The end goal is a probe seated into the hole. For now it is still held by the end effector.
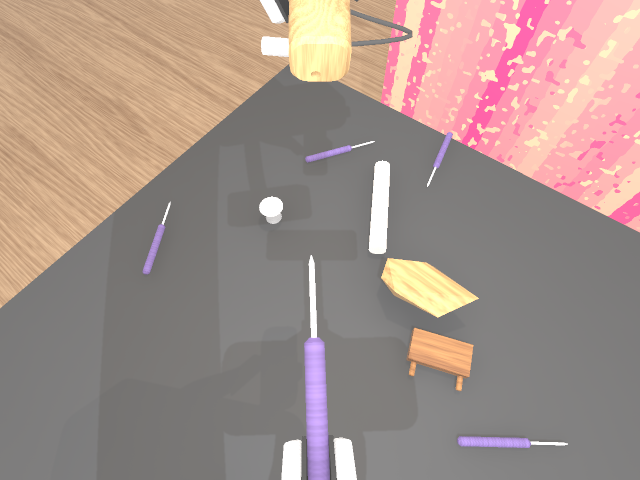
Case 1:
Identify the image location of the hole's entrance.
[315, 74]
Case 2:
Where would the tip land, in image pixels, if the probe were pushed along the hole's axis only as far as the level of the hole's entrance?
[310, 78]
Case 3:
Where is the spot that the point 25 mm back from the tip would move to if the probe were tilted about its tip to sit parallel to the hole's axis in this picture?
[311, 329]
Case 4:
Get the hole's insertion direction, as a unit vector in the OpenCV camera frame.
[-0.01, -0.97, 0.23]
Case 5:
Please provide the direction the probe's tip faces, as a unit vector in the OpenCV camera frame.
[-0.04, -0.96, 0.28]
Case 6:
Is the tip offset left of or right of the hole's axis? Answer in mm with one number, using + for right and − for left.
-2
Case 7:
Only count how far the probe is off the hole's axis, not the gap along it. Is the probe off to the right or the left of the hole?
It's off to the left.
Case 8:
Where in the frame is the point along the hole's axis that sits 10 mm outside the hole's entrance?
[315, 97]
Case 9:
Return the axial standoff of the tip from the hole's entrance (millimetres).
70
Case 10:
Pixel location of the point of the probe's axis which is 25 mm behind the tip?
[313, 329]
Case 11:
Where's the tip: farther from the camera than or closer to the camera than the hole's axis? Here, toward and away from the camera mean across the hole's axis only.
farther
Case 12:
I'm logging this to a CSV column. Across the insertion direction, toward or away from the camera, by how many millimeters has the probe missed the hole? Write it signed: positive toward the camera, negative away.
-2
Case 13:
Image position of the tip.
[311, 254]
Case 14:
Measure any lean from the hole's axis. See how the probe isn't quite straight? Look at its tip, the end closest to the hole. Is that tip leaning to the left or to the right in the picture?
Left
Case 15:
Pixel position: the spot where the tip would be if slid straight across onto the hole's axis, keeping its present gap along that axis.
[316, 253]
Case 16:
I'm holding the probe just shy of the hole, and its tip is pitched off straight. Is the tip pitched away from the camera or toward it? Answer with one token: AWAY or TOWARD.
AWAY
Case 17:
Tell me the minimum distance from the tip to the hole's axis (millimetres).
3
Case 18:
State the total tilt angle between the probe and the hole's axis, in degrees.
3
